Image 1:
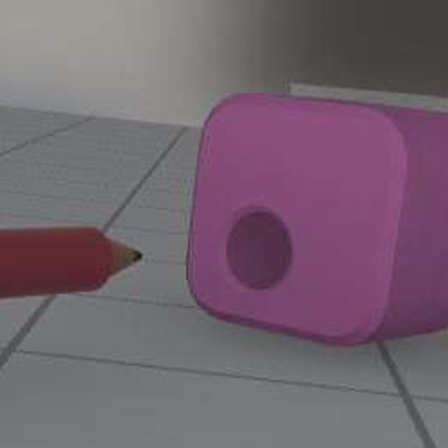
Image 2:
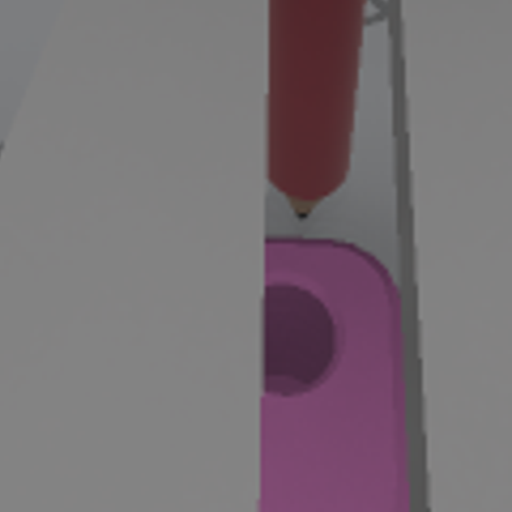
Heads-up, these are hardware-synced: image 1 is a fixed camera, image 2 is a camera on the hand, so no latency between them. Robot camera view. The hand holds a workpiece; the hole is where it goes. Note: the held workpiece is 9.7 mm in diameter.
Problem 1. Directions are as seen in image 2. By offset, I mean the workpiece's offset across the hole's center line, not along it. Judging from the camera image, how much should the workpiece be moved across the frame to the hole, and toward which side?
1.2 mm toward the left
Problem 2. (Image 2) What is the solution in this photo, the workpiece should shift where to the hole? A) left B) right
A
